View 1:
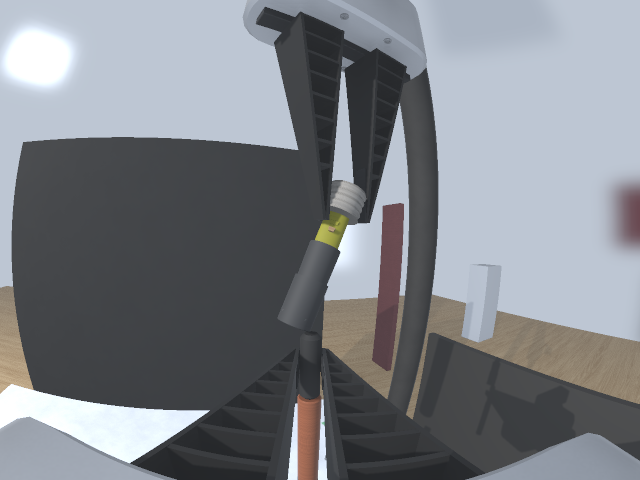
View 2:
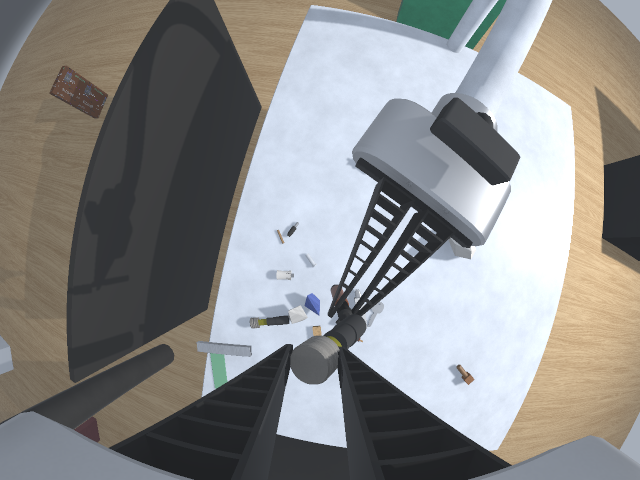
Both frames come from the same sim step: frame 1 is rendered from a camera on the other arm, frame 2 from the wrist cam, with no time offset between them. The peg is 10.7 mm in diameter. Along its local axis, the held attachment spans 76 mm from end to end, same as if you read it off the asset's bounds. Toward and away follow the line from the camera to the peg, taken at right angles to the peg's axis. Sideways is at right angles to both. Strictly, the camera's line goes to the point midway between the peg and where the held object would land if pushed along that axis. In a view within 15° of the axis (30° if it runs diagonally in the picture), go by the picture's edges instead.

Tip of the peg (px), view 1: (311, 333)
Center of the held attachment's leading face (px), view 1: (293, 325)
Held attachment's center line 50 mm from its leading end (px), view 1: (330, 233)
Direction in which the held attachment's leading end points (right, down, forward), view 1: [-0.37, 0.90, -0.22]
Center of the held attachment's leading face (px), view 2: (354, 325)
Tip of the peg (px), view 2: (345, 316)
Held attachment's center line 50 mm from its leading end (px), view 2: (329, 348)
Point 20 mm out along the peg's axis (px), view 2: (348, 324)
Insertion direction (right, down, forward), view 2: [0.00, 0.00, 1.00]
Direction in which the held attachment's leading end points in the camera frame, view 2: [0.41, 0.02, 0.91]
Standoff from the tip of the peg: 3.6 mm
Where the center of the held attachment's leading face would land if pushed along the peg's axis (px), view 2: (354, 324)
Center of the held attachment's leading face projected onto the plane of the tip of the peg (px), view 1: (293, 331)
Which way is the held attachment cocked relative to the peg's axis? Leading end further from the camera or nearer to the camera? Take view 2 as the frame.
Further
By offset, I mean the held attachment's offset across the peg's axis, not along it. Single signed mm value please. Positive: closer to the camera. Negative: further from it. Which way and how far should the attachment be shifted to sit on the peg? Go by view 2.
7.9
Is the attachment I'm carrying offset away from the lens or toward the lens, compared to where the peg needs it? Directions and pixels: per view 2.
It's offset away from the lens.
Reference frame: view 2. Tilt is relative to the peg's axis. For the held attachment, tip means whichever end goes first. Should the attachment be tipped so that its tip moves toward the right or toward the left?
Its tip should move toward the left.
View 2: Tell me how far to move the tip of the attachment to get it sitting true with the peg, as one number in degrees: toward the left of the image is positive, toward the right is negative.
21.9°
